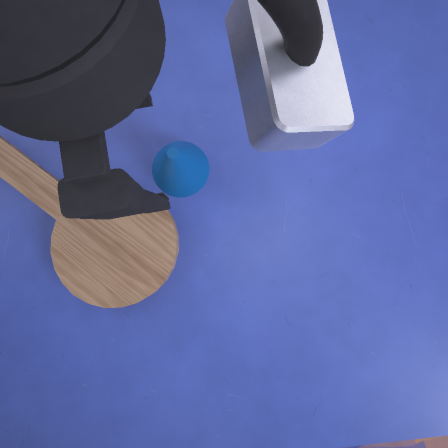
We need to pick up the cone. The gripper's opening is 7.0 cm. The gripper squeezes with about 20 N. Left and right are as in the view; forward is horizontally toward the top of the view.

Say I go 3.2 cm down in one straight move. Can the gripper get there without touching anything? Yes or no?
Yes
